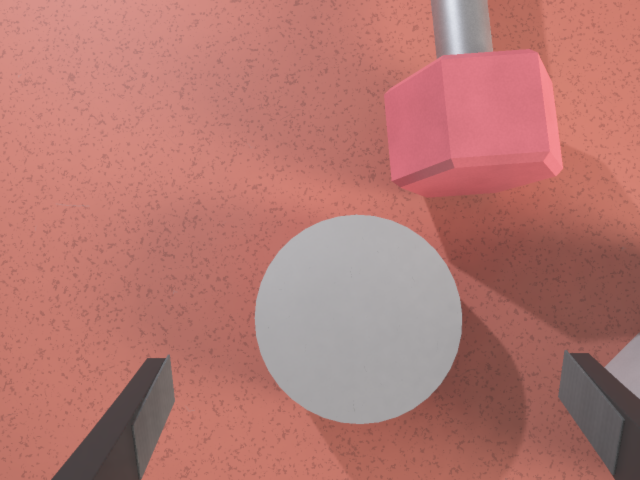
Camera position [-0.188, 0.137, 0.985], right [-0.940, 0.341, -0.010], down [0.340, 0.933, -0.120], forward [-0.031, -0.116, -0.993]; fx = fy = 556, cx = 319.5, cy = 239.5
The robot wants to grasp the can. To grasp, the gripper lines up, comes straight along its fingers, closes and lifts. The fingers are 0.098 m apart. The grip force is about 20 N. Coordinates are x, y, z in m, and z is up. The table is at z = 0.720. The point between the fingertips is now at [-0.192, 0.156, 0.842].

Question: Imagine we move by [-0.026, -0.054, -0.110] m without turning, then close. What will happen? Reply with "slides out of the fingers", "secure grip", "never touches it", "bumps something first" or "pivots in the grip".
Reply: slides out of the fingers
